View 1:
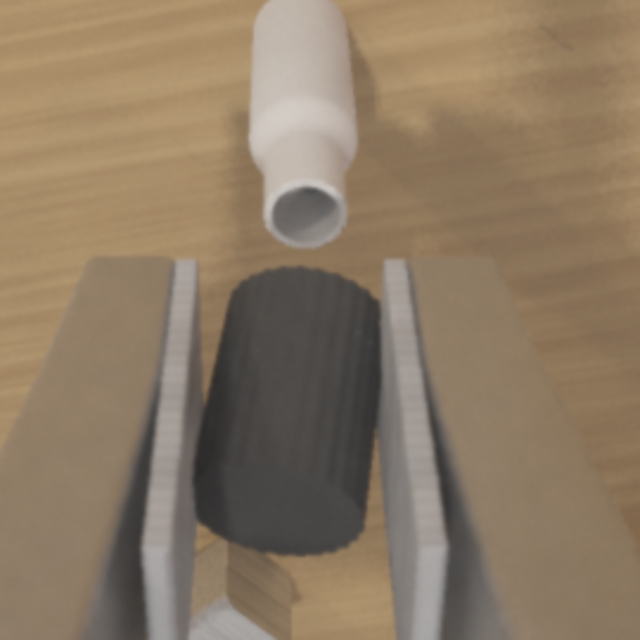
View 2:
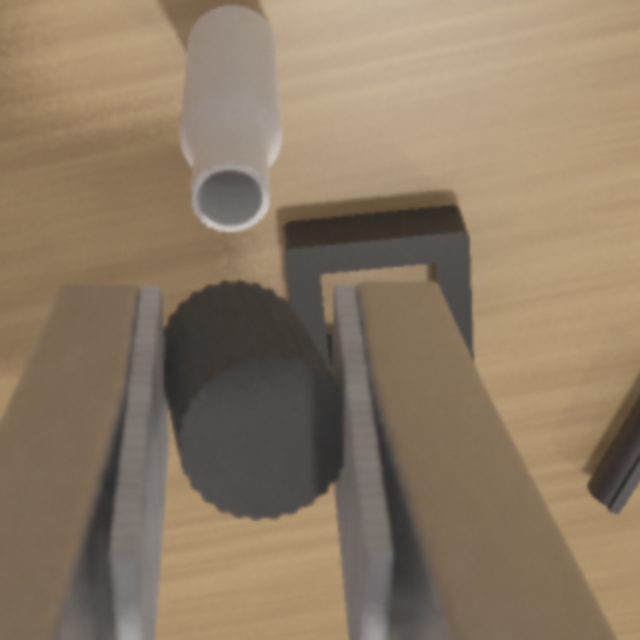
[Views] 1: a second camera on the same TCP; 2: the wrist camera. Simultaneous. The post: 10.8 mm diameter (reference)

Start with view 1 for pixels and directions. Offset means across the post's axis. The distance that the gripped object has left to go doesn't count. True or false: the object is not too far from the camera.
True
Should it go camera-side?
No.
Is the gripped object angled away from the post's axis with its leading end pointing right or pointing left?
right
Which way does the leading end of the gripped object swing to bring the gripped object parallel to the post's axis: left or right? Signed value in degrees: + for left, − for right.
9
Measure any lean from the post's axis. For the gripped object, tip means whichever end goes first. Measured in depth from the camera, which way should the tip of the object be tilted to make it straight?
Away from the camera
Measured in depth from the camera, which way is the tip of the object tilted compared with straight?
Toward the camera
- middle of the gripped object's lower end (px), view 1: (307, 317)
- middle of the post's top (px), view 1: (305, 215)
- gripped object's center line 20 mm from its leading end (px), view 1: (279, 482)
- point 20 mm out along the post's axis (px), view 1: (308, 313)
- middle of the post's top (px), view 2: (230, 198)
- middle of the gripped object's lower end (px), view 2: (232, 350)
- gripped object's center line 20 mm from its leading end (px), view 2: (260, 425)
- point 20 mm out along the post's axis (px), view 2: (229, 281)
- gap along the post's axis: 26.9 mm
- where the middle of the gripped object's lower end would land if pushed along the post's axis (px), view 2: (233, 230)
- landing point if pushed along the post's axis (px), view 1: (303, 181)
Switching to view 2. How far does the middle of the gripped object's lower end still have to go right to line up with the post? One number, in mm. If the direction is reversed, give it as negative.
-0.5
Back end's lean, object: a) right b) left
a
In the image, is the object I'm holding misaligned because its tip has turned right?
No
